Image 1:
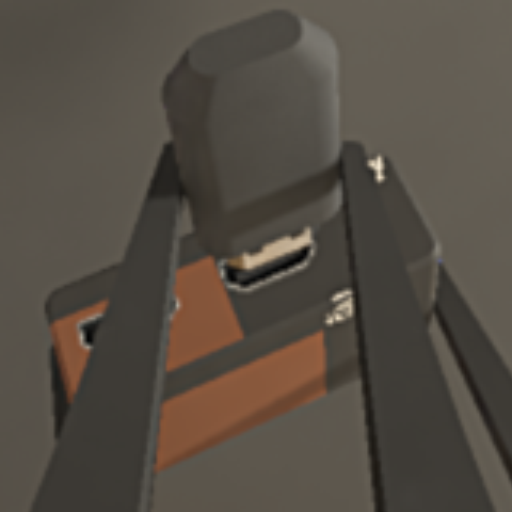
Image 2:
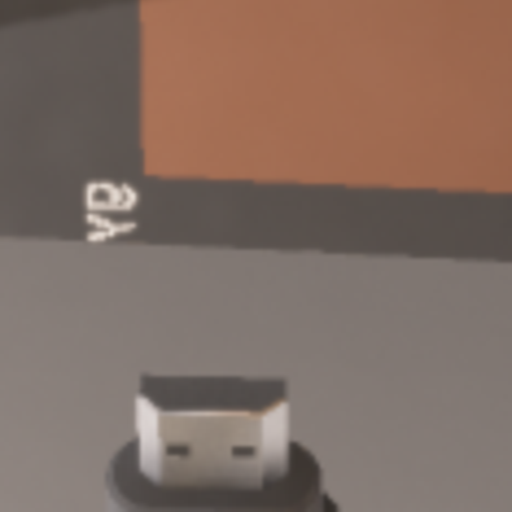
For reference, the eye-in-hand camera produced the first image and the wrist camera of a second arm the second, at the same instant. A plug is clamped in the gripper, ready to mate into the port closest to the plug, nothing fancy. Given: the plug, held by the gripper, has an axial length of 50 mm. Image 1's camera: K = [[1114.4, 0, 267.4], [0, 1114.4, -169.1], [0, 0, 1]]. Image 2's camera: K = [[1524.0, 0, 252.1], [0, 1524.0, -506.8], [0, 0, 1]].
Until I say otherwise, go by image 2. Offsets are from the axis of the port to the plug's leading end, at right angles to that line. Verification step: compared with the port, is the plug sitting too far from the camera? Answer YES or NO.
NO
